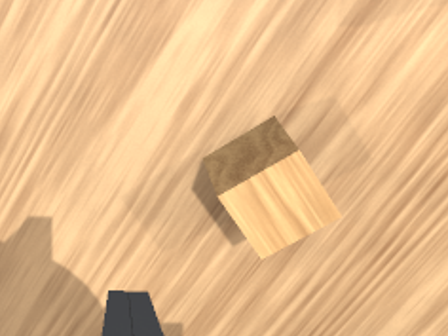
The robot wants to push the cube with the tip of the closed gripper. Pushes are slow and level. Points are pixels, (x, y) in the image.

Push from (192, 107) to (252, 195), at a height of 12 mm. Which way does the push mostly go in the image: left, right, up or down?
down

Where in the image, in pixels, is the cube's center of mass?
(268, 185)

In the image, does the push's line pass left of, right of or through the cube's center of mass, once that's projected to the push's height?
Left of it

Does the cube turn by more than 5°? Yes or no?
Yes
